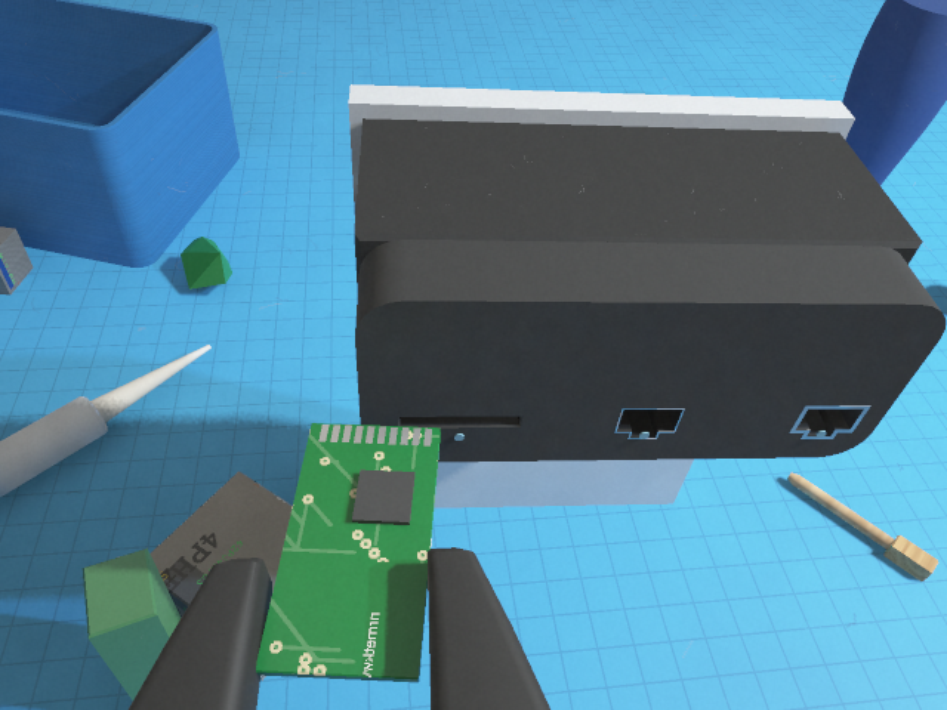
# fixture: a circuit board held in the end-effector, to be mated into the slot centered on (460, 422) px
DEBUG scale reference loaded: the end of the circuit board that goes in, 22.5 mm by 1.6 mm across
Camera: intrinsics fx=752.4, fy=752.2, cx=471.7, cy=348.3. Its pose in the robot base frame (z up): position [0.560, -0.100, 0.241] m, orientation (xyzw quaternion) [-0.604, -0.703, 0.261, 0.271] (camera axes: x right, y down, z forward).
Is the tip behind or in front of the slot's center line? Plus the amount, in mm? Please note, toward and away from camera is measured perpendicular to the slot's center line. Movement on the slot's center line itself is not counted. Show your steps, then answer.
Tip at (376, 427), slot at (460, 422)
Gap along the axis ≈ 9.8 mm
Pushed straight in, it lands at (377, 385)
Its miss has a component of 38.7 px toward the viewer
Scale that way ≈ 3.36 px/mm
Offset = 38.7 / 3.36 = 11.5 mm
Answer: 11.5 mm in front
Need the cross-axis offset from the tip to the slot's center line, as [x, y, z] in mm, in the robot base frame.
[-2.9, 15.6, -11.1]
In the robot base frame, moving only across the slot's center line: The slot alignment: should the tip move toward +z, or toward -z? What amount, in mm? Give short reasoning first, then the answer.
Move to the right ≈ 15.5 mm, along [-0.18, 0.98, 0.03]
Move away from the viewer ≈ 11.5 mm, along [-0.01, 0.03, -1.00]
z: 15.5 × 0.03 + 11.5 × -1.0 = -11.0 mm
Answer: 11.0 mm -z
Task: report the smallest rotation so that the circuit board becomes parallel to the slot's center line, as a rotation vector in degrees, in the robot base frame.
[0, -2, 6]
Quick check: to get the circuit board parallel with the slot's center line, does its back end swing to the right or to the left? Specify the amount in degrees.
6° right
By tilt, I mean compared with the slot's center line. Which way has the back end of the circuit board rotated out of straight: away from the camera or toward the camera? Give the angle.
Away from the camera, 2°
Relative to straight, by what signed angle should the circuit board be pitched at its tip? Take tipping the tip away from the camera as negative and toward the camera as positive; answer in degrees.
-2°
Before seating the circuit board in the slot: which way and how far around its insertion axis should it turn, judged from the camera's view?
clockwise 3°
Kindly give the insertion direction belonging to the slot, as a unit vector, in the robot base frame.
[-0.98, -0.19, 0.00]
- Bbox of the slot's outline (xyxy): [399, 417, 520, 427]
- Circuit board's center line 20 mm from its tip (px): (360, 530)
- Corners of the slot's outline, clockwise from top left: (399, 418), (520, 417), (519, 426), (399, 427)
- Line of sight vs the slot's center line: 52°
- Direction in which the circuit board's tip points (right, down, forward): [0.04, -0.74, 0.67]
